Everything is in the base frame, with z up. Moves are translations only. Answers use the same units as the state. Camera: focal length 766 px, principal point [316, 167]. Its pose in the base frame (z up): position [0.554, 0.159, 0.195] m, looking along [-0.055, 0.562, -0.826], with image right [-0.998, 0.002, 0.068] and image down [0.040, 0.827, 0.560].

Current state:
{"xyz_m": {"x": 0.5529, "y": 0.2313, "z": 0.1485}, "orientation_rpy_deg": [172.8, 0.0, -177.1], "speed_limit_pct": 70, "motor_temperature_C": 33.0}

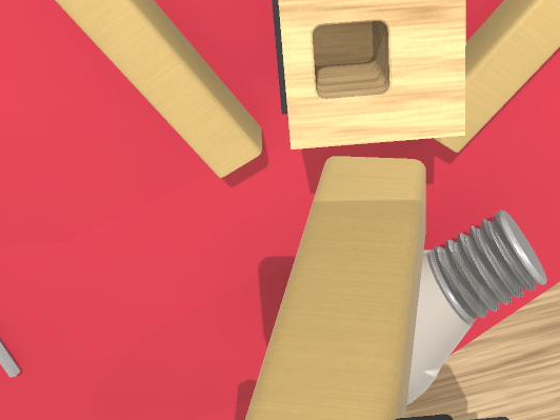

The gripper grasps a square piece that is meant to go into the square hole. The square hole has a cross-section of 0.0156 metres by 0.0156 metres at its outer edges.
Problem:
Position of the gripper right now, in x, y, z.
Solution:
{"x": 0.5529, "y": 0.2313, "z": 0.1485}

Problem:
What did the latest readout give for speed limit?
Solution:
70%

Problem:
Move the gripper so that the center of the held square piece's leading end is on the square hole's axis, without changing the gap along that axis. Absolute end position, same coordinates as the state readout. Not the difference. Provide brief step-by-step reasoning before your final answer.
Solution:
Now at {"x": 0.5529, "y": 0.2313, "z": 0.1485}
Move by {"x": -0.0008, "y": -0.0098, "z": -0.0022}
x: 0.5529 - 0.0008 = 0.5521
y: 0.2313 - 0.0098 = 0.2215
z: 0.1485 - 0.0022 = 0.1463
Answer: {"x": 0.5521, "y": 0.2215, "z": 0.1463}
